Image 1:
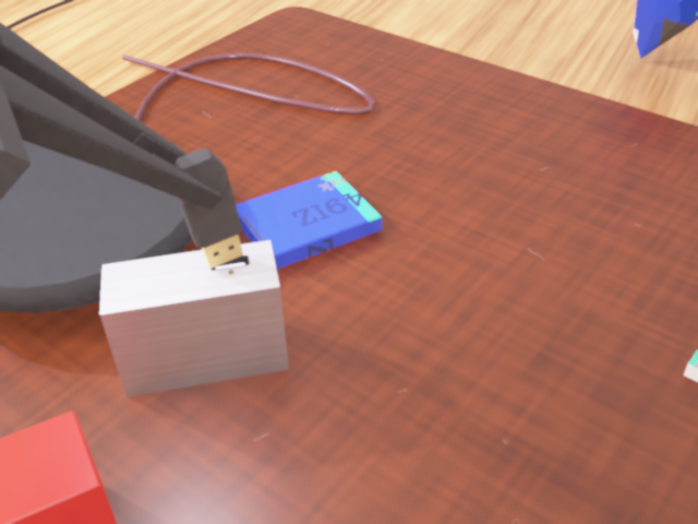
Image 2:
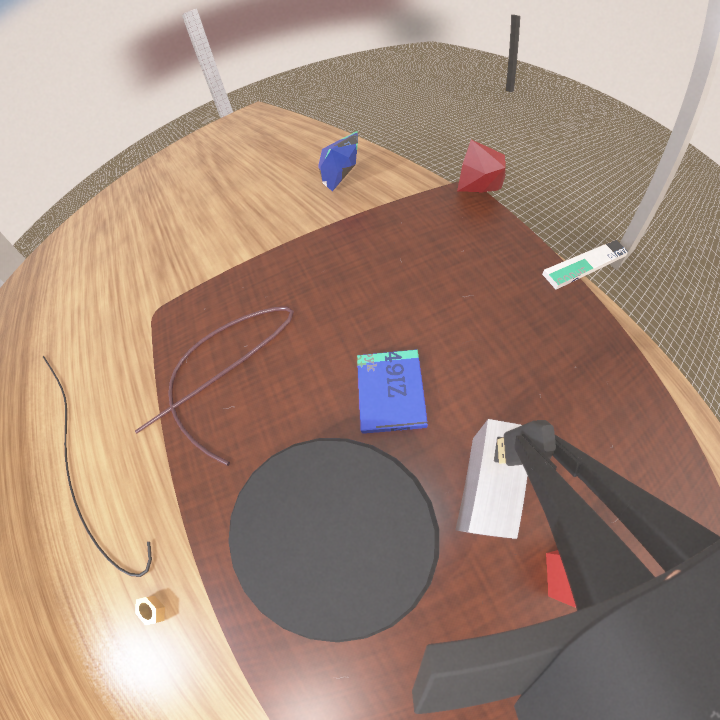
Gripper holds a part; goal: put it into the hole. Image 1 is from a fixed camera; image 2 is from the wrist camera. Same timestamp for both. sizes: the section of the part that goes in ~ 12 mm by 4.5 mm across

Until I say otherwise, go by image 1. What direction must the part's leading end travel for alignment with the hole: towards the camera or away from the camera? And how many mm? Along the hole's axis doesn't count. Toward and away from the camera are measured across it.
Away, 0.2 mm
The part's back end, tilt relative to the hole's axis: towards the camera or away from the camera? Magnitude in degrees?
Towards, 8 degrees
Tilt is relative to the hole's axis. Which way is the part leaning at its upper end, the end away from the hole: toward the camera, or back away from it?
Toward the camera
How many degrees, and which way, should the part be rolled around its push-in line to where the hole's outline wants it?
15° clockwise.
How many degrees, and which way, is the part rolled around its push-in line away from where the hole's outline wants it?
15° counterclockwise.
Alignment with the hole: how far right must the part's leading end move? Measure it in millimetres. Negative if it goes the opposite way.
1.3
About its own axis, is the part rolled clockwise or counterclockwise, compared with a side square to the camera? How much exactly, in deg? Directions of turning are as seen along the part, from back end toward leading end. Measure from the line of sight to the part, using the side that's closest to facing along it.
Counterclockwise, 8 degrees
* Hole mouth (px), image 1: [229, 262]
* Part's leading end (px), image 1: [224, 257]
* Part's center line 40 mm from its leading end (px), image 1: [197, 168]
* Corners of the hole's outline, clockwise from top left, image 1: [210, 260], [247, 255], [249, 264], [211, 270]
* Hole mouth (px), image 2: [500, 449]
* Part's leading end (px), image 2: [502, 451]
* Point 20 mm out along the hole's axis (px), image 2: [513, 439]
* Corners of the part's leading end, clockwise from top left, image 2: [497, 439], [505, 438], [507, 463], [498, 464]
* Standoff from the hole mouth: 2.6 mm
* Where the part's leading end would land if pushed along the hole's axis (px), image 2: [500, 452]
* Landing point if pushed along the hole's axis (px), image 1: [225, 263]
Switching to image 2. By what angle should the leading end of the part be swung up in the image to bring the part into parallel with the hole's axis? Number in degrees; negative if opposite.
-7
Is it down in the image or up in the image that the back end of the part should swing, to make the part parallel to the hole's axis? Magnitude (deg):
Up, 7 degrees
